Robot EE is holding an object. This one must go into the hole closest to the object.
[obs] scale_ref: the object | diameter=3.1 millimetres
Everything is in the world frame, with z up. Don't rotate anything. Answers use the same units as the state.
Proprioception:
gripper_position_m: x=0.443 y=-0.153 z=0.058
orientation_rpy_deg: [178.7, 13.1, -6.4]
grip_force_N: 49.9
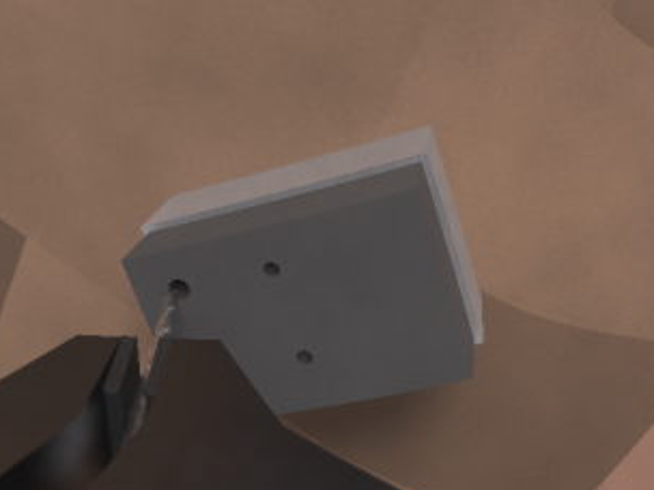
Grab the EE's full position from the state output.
x=0.443 y=-0.153 z=0.058

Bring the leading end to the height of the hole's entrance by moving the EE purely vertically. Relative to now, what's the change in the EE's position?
x=0.000 y=0.000 z=0.000
